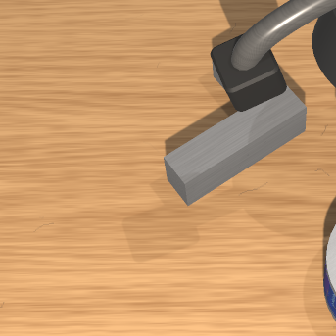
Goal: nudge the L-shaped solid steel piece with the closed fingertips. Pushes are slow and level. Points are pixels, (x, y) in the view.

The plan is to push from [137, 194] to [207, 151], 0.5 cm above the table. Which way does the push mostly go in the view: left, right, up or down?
right

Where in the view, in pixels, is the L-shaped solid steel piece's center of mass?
[240, 121]

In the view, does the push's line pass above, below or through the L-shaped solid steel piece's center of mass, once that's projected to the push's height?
Through it

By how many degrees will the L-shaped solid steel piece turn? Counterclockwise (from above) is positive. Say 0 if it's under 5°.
0
